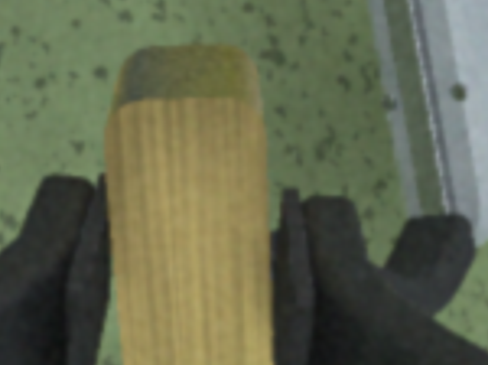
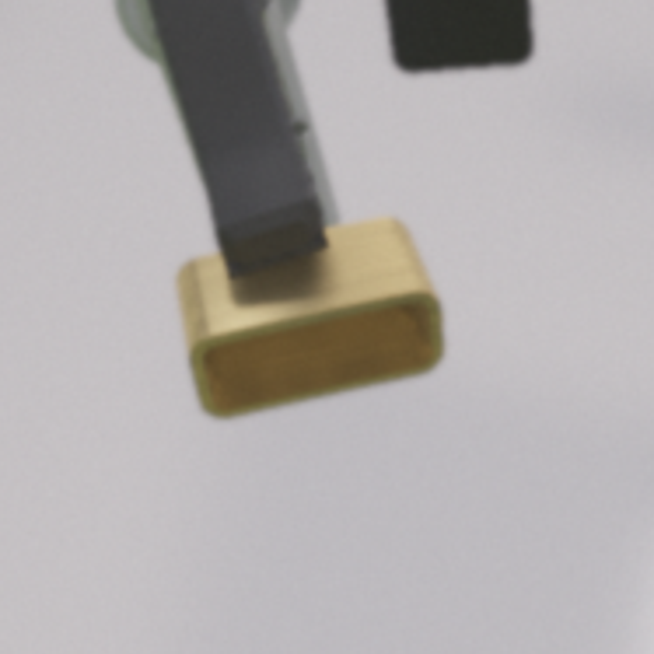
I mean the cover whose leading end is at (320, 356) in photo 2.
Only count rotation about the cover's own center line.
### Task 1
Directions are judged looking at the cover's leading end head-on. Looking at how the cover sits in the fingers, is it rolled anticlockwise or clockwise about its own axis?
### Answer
Clockwise

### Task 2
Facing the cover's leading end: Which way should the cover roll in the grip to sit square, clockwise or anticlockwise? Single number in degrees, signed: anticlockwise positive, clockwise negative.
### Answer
7

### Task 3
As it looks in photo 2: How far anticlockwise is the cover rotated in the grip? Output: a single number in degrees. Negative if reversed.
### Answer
-7

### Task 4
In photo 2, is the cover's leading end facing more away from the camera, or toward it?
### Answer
Toward
